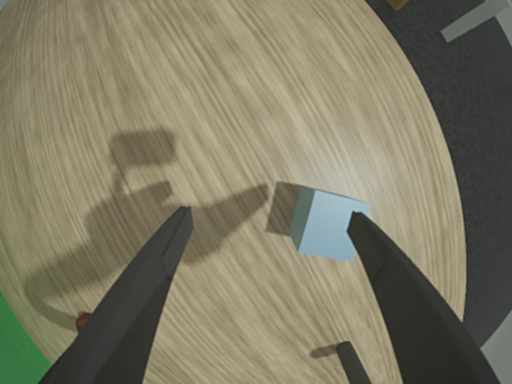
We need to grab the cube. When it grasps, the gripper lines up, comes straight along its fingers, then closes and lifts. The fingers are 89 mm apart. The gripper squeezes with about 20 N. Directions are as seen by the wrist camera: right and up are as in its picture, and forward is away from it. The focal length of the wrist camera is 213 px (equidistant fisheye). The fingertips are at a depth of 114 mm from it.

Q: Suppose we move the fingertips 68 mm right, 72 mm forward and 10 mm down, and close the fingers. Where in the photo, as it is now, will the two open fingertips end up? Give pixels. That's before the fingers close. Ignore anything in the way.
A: [292, 219] and [378, 219]

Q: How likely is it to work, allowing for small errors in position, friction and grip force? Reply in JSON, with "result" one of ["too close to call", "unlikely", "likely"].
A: {"result": "likely"}
